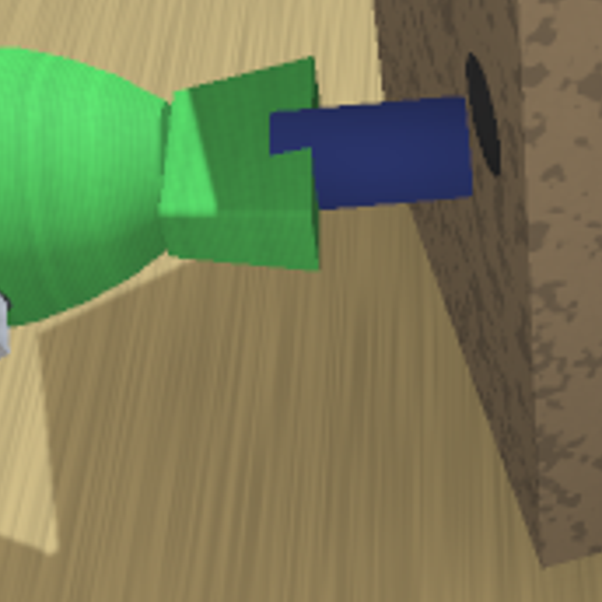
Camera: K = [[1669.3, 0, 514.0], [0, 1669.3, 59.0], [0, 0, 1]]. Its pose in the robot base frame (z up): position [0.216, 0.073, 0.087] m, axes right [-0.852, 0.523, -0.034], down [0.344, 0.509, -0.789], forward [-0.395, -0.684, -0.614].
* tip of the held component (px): (469, 146)
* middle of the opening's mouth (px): (483, 114)
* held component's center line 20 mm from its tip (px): (197, 169)
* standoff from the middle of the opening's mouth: 1.2 mm
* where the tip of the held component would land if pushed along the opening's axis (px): (484, 142)
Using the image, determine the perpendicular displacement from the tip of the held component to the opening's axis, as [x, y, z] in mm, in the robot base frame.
[0.0, 0.1, 2.8]
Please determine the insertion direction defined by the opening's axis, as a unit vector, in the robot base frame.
[-0.97, 0.26, 0.00]
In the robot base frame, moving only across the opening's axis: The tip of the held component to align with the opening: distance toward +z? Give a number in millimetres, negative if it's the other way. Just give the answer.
2.8
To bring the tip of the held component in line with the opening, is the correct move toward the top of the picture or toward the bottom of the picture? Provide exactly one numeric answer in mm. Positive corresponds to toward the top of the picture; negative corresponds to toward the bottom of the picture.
2.0
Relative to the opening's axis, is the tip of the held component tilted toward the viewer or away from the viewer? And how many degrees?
9.1 degrees toward
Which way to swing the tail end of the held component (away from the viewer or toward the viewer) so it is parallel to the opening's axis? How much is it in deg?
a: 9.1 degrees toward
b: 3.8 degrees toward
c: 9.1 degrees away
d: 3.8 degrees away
a
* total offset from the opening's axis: 2.8 mm
